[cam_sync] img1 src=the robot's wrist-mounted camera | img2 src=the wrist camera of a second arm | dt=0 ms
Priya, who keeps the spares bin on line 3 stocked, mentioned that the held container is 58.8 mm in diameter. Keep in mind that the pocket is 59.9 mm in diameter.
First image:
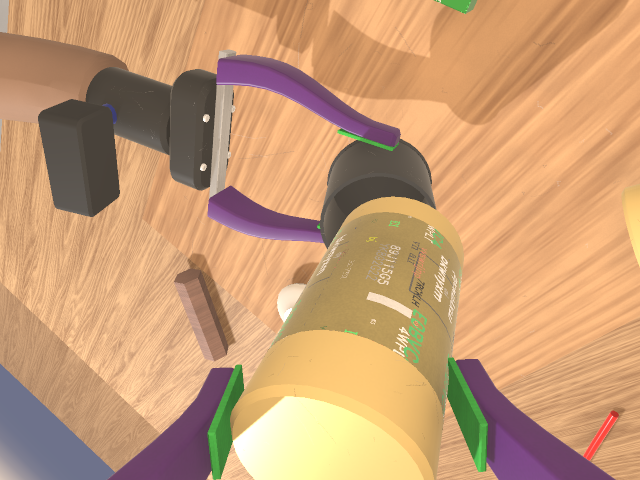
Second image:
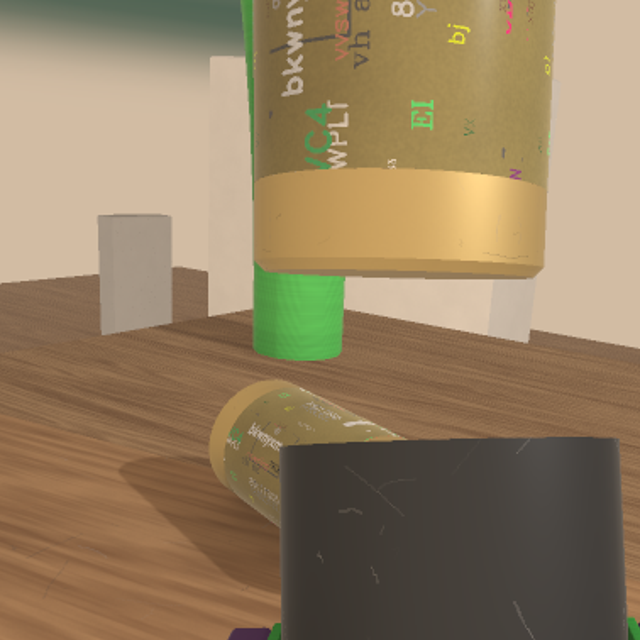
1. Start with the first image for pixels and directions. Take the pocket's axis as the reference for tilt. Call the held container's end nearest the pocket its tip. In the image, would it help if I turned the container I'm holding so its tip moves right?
No
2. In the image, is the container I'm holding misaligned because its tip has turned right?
Yes
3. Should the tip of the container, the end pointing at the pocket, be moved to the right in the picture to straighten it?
No
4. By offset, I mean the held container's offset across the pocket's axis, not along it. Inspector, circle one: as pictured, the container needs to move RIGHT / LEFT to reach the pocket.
Left
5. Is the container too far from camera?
No
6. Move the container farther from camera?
Yes
